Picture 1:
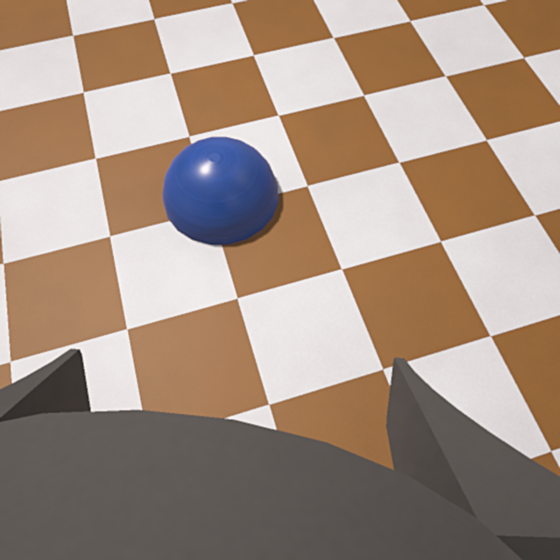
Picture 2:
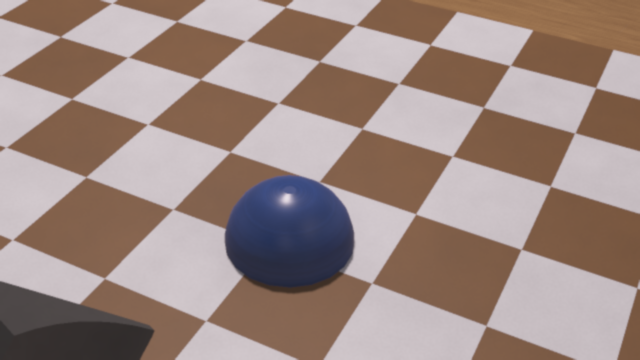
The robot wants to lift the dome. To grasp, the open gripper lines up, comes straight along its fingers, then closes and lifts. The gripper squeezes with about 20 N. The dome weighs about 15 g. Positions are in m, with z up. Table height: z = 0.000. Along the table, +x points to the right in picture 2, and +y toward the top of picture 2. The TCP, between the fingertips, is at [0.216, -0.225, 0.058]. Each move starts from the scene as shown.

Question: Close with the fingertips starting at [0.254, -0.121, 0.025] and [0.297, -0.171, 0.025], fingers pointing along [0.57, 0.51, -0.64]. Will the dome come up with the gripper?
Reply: No

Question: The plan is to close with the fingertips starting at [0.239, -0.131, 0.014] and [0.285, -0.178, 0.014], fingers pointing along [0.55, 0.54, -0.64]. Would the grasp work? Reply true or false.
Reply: false

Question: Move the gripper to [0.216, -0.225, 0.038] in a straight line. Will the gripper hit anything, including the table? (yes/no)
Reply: no

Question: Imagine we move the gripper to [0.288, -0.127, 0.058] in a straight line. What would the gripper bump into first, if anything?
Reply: Nothing

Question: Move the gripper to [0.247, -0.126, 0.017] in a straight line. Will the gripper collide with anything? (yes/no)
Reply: yes

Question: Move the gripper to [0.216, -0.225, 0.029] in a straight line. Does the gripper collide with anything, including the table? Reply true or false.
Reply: false
